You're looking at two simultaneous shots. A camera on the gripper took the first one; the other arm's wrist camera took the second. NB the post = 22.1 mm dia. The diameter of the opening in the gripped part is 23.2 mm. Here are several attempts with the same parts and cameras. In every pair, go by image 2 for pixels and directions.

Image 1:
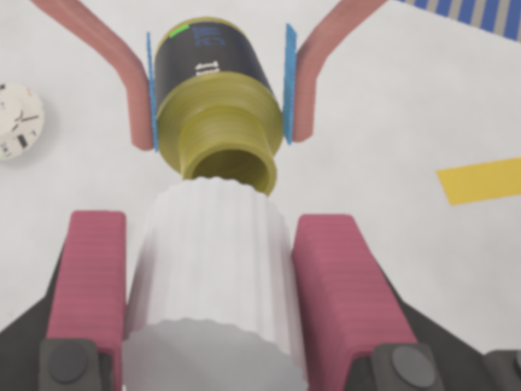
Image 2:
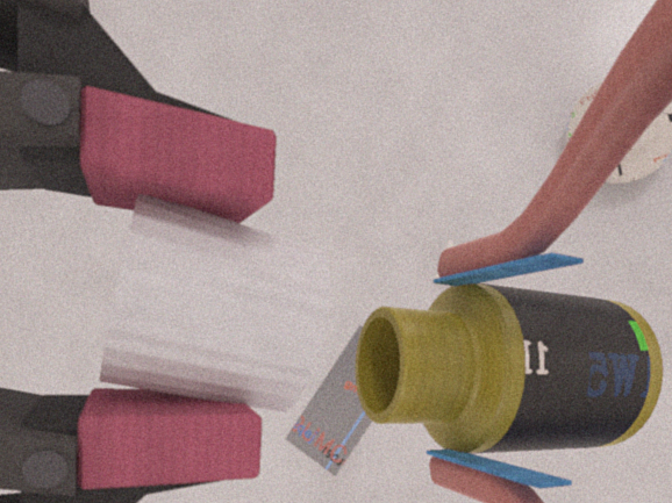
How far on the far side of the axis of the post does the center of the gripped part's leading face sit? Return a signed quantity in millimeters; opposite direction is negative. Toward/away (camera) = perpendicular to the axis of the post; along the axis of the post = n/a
-1.4

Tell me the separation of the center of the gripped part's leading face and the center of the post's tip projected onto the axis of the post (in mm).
16.2 mm

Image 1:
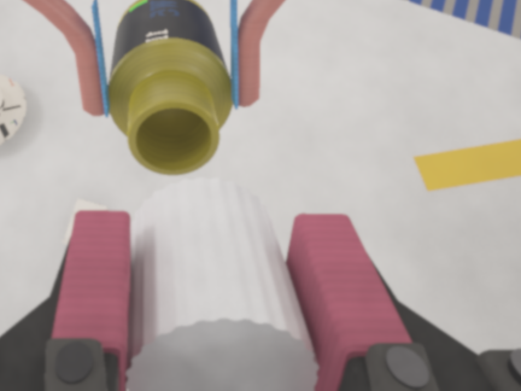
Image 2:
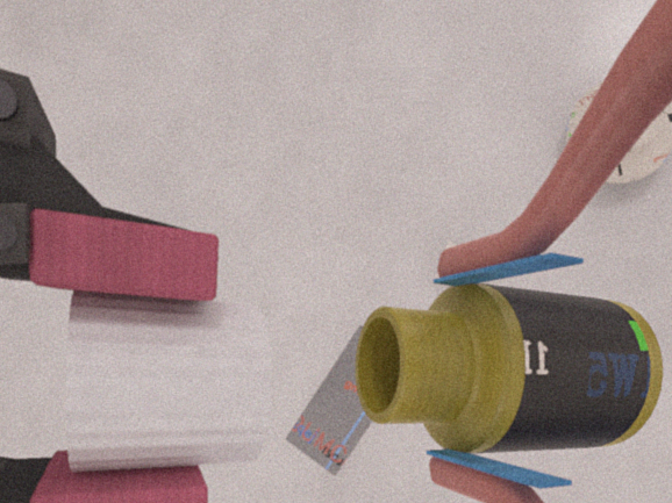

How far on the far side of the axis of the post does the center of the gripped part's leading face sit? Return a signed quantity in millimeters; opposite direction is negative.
6.3

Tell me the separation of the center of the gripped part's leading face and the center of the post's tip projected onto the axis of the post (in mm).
21.9 mm

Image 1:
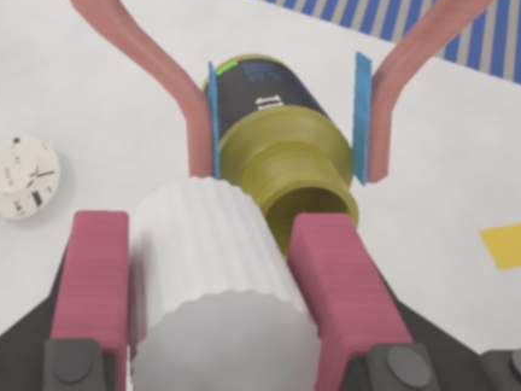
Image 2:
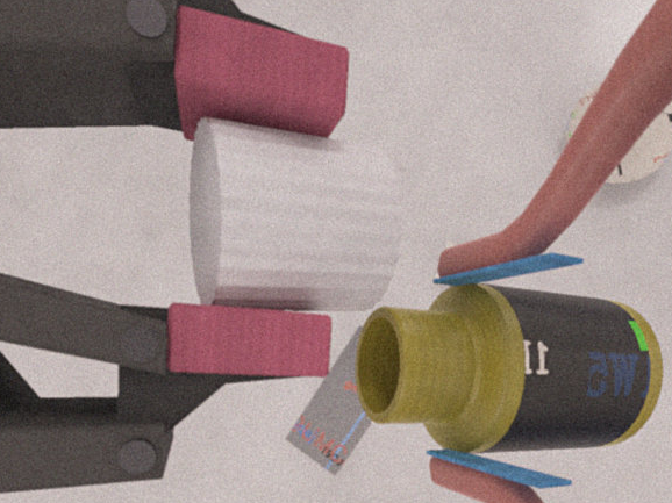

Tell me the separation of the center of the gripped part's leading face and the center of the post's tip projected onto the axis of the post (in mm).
4.6 mm
